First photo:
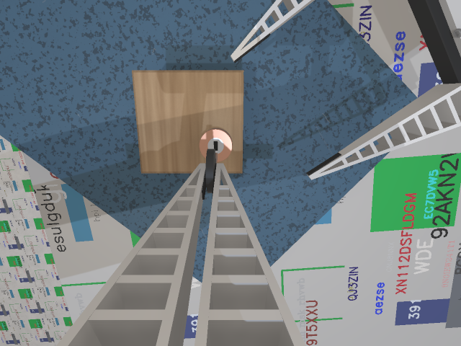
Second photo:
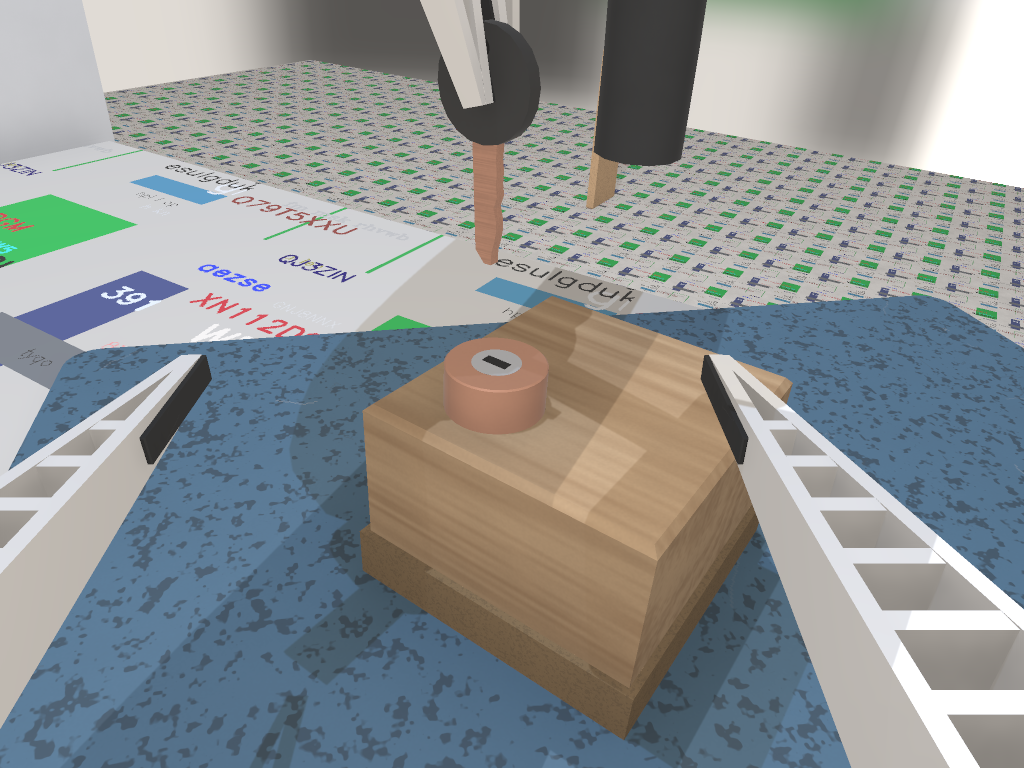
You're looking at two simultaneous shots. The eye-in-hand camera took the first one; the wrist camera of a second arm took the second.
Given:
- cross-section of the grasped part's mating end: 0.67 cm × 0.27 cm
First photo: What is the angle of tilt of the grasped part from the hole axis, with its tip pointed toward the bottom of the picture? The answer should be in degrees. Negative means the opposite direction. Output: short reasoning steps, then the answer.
Tip at (215, 154)
50 mm back along its center line: (209, 178)
If it were straight, that would be at (209, 171)
The difference has a component of 6.4 px toward the bottom of the picture
At about 2.0 px/mm, that's 6.4 / 2.0 = 3.2 mm
Its back end leans asin(3.2 / 50) = 4° that way, so its tip points toward the top of the picture
So: -4
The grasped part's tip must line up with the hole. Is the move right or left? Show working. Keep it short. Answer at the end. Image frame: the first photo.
Tip at (215, 154), hole at (215, 145)
Gap along the axis ≈ 26.7 mm
Pushed straight in, it lands at (217, 148)
Its miss has a component of 1.9 px right
Scale that way ≈ 1.27 px/mm
Offset = 1.9 / 1.27 = 1.5 mm
So: left
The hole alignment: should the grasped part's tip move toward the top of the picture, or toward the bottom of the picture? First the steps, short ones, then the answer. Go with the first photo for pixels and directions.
Tip at (215, 154), hole at (215, 145)
Gap along the axis ≈ 26.7 mm
Pushed straight in, it lands at (217, 148)
Its miss has a component of 2.4 px toward the bottom of the picture
Scale that way ≈ 1.27 px/mm
Offset = 2.4 / 1.27 = 1.9 mm
So: up
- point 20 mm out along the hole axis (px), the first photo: (214, 149)
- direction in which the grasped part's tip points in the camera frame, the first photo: [0.00, -0.31, 0.95]
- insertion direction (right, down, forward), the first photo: [0.00, -0.24, 0.97]
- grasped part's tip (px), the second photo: (490, 262)
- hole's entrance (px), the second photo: (496, 362)
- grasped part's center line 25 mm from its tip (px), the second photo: (488, 151)
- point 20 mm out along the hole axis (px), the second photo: (500, 289)
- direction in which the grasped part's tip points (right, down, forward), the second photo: [0.00, 0.86, 0.51]
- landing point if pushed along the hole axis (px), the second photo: (486, 362)
